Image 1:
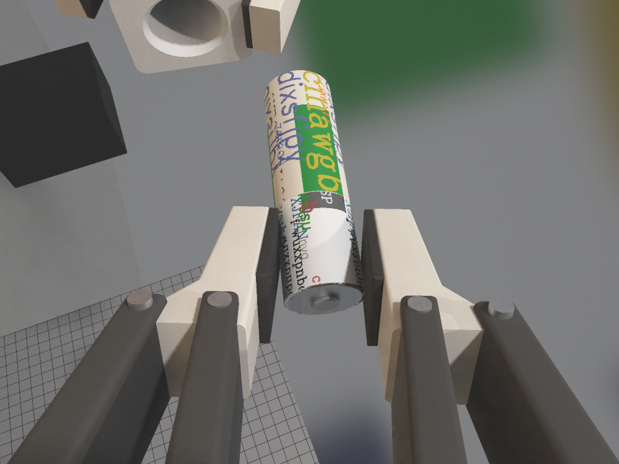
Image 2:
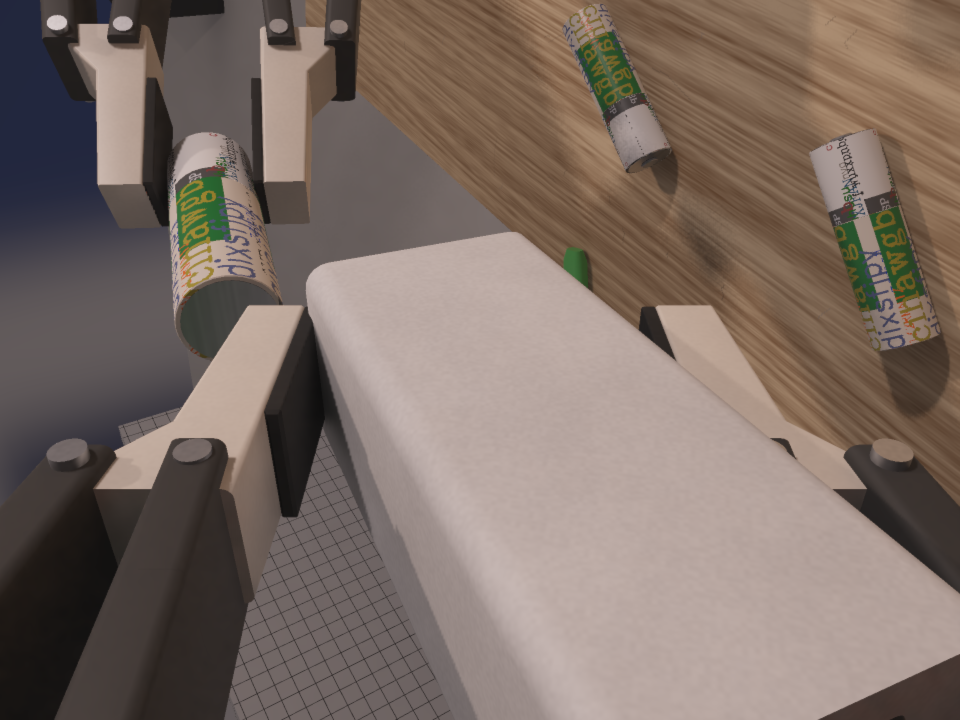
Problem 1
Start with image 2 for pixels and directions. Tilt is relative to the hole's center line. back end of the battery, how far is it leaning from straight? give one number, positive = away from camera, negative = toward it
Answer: -5°
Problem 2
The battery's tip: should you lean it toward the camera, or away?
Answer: toward
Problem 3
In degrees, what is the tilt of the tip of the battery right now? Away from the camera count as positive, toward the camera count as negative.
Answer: +5°
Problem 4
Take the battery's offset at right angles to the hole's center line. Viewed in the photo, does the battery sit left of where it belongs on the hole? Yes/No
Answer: Yes
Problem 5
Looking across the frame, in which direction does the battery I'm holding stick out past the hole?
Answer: To the left.
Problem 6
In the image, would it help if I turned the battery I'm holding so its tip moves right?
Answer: Yes
